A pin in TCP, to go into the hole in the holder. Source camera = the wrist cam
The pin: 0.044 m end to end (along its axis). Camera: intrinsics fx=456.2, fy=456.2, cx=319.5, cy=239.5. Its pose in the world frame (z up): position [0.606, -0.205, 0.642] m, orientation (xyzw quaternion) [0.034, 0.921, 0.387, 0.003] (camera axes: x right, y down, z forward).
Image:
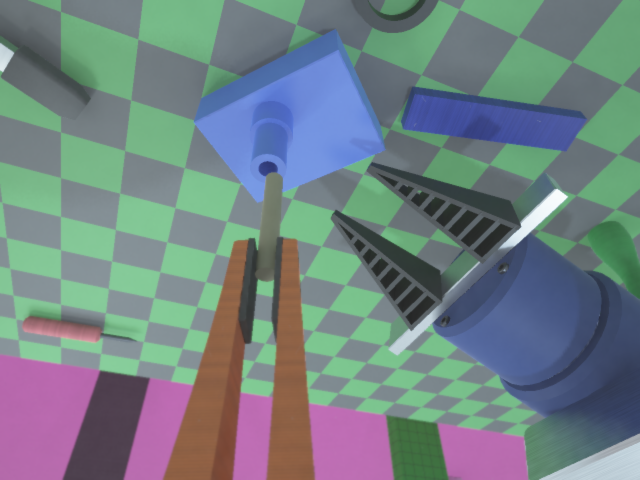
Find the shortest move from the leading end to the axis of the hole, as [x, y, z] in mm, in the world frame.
[3.0, 1.8, 0.0]

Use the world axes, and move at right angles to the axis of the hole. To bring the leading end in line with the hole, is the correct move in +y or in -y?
+y

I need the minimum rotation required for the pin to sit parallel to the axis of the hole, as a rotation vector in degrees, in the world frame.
[0, 0, 0]

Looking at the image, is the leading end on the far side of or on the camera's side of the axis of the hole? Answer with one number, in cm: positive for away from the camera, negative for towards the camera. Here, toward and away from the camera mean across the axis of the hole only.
-0.24
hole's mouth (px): (268,169)
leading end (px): (274,179)
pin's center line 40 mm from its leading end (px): (267,263)
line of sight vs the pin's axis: 38 degrees
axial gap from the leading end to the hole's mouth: 0.89 cm
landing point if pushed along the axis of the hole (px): (275,164)
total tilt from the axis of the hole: 0 degrees
